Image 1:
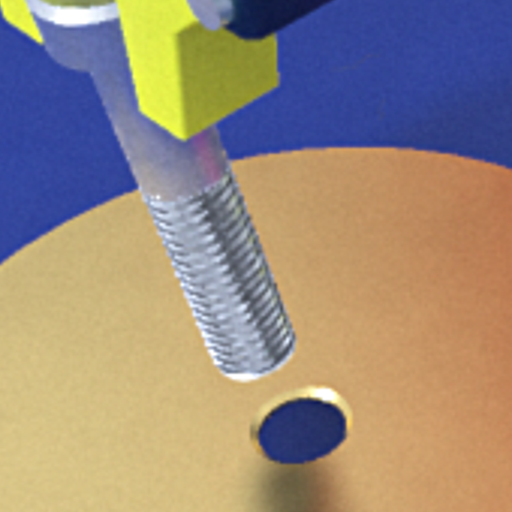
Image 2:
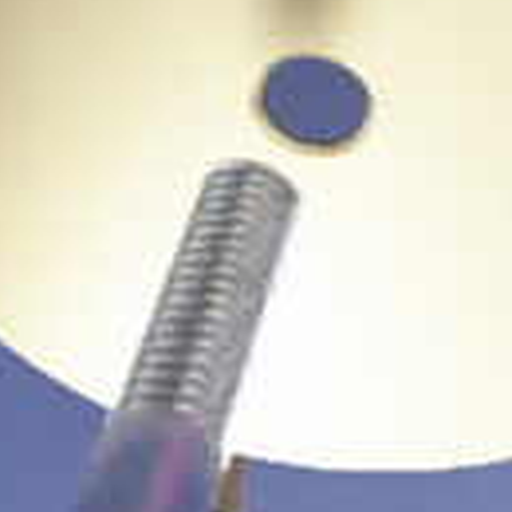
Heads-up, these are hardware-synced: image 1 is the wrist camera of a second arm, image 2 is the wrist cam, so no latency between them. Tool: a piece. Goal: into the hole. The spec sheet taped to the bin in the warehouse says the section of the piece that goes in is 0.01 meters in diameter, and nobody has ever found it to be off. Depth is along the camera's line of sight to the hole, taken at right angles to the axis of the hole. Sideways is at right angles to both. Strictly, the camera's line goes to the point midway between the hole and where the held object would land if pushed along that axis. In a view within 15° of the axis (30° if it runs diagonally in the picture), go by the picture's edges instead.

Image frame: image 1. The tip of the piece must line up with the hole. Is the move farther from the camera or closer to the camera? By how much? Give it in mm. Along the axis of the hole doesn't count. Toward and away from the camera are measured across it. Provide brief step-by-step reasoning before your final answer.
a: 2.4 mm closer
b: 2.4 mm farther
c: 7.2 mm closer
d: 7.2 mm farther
Image 1: tip at (256, 351), hole at (301, 425)
Image 2: tip at (254, 194), hole at (312, 107)
Let g be the gap along the axis, d the offset away from image 1's camera, and s the offset to the right in image 1
s ≈ -2.8 mm
In image 1 it looks 9.8 mm out along the axis: 0.68 g + 0.73 d + 0.01 s = 9.8
In image 2 it looks -3.0 mm across the axis (right is positive): -0.97 d + 0.23 s = -3.0
Solving: g = 11.8 mm, d = 2.4 mm
=> a

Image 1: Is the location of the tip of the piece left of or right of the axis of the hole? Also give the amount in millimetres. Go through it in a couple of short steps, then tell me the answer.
Tip at (256, 351), hole at (301, 425)
Gap along the axis ≈ 11.8 mm
Pushed straight in, it lands at (274, 417)
Its miss has a component of 24.1 px left
Scale that way ≈ 8.48 px/mm
Offset = 24.1 / 8.48 = 2.8 mm
=> 2.8 mm left

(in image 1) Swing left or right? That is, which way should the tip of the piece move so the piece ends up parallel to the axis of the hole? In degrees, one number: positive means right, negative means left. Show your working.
Tip at (256, 351)
50 mm back along its center line: (120, 15)
If it were straight, that would be at (165, 12)
The difference has a component of 45.2 px left
At about 10.39 px/mm, that's 45.2 / 10.39 = 4.4 mm
Its tail end leans asin(4.4 / 50) = 5° that way, so its tip points right
=> -5
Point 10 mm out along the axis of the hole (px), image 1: (287, 369)
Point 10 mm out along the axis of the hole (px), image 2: (294, 173)
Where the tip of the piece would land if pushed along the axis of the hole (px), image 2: (277, 116)
